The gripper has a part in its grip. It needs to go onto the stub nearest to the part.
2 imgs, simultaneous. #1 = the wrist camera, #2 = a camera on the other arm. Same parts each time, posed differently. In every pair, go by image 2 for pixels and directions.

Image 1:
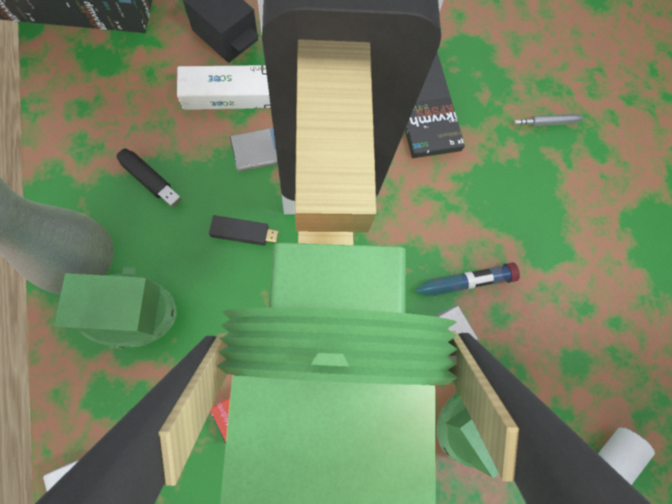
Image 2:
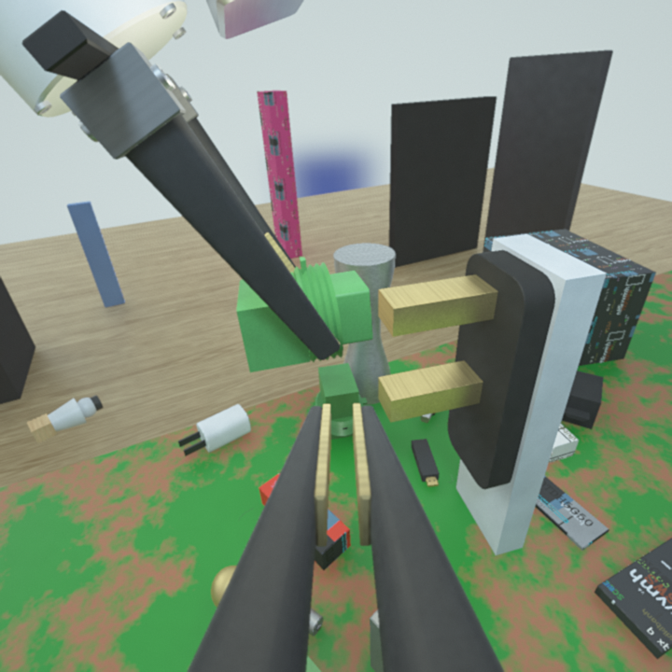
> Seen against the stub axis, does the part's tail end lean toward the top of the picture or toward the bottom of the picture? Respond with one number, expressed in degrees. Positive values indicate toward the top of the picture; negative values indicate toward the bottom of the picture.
0
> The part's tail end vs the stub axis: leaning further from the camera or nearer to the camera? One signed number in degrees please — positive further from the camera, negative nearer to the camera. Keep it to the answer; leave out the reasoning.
4
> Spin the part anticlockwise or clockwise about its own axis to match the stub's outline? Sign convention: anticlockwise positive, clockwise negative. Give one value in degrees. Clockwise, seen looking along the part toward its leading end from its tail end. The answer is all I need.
-7
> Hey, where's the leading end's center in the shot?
x=363, y=303

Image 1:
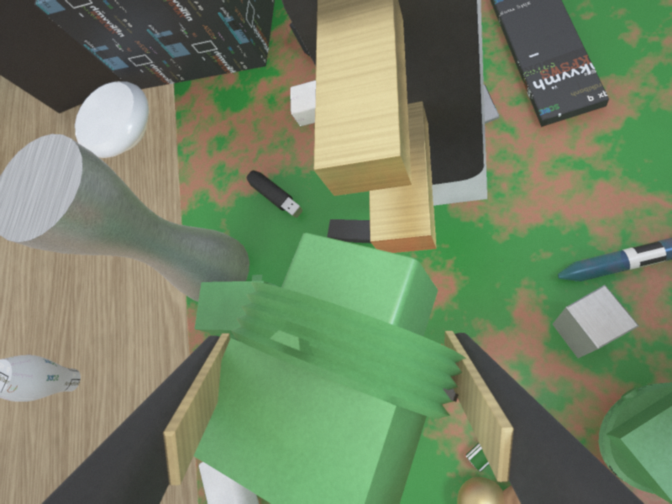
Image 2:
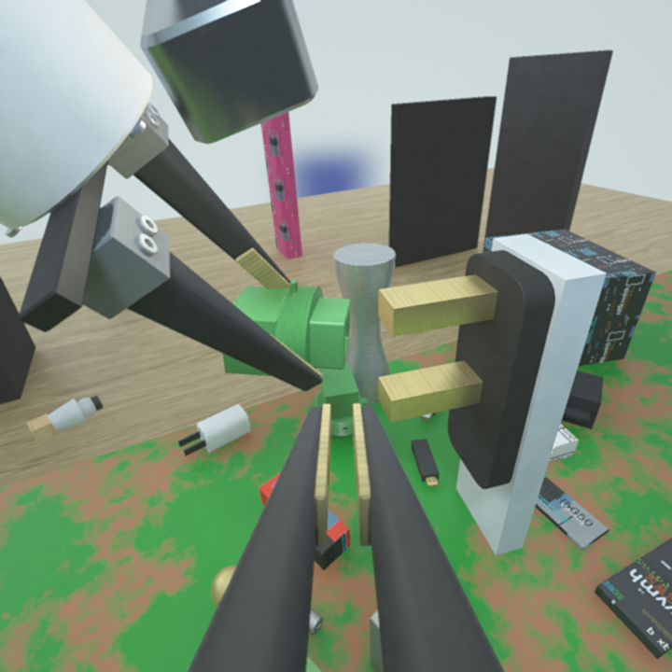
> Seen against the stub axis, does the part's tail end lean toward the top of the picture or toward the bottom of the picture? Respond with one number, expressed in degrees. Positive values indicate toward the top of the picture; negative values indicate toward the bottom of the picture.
13
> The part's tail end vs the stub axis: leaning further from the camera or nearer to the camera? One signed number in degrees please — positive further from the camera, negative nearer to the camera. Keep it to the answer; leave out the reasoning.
17
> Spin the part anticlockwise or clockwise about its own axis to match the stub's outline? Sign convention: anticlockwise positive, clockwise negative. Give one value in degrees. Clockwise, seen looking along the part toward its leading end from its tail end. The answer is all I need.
-5
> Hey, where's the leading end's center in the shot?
x=347, y=333
